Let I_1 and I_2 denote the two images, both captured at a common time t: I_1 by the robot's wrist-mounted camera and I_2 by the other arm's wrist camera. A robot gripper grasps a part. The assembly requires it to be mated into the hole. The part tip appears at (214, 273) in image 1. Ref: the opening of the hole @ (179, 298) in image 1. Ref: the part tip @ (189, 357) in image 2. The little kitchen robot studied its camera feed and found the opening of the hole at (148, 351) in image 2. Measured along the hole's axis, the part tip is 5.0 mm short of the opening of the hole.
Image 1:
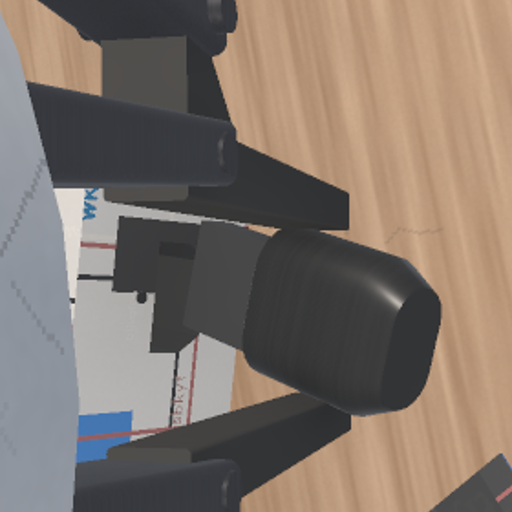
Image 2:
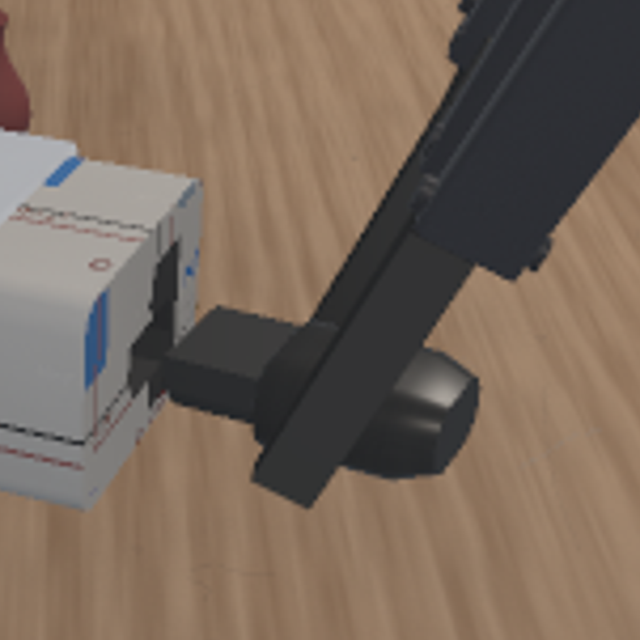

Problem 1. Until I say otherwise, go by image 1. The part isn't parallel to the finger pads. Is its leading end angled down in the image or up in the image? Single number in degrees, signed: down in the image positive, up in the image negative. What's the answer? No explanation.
-16
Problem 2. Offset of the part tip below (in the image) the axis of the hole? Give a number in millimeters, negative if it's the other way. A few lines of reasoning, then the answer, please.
Leading end at (214, 273), hole at (179, 298)
Gap along the axis ≈ 5.0 mm
Pushed straight in, it lands at (193, 269)
Its miss has a component of 30.3 px up in the image
Scale that way ≈ 6.01 px/mm
Offset = 30.3 / 6.01 = 5.0 mm
Answer: -5.0
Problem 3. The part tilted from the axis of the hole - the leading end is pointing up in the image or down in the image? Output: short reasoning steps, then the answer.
Leading end at (214, 273)
30 mm back along its center line: (346, 324)
If it were straight, that would be at (356, 295)
The difference has a component of 30.1 px down in the image
At about 6.7 px/mm, that's 30.1 / 6.7 = 4.5 mm
Its back end leans asin(4.5 / 30) = 9° that way, so its leading end points up in the image
Answer: up
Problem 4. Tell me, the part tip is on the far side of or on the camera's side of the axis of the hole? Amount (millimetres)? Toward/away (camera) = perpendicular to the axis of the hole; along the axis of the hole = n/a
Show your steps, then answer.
Image 1: leading end at (214, 273), hole at (179, 298)
Image 2: leading end at (189, 357), hole at (148, 351)
Let g be the gap along the axis, d the offset away from image 1's camera, and s the offset downward in image 1
s ≈ -5.1 mm
In image 1 it looks 4.8 mm out along the axis: 0.68 g + 0.73 d + 0.01 s = 4.8
In image 2 it looks 6.3 mm out along the axis: 0.96 g + 0.12 d - 0.25 s = 6.3
Solving: g = 5.0 mm, d = 2.0 mm
Answer: far side, 2.0 mm
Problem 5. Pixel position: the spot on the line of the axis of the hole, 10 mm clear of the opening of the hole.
(222, 306)
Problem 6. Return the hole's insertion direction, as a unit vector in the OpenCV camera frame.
[-0.82, -0.13, 0.56]
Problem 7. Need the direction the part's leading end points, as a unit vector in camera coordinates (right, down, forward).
[-0.77, -0.28, 0.57]
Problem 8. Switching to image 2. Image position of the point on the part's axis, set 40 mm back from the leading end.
(438, 420)
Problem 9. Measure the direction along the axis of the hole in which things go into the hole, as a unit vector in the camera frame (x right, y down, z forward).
[-0.92, -0.21, 0.33]
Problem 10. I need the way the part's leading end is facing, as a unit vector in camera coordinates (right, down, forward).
[-0.85, -0.25, 0.46]
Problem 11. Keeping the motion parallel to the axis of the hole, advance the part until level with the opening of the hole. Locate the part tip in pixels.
(158, 350)
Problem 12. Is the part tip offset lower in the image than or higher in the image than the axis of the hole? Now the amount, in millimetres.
higher, 0.4 mm
